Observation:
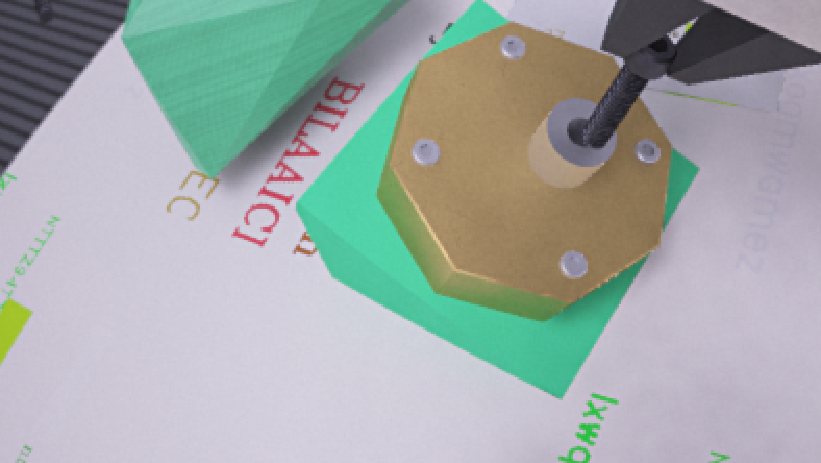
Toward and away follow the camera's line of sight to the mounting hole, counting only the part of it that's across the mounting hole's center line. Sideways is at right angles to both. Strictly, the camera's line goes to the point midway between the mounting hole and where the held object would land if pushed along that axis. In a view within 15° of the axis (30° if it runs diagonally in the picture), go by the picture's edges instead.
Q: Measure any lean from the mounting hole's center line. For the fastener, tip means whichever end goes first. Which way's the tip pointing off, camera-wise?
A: Toward the camera.
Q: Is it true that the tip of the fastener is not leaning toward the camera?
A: No
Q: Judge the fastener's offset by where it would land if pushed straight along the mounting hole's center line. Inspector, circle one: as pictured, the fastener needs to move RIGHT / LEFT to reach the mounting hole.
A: Left
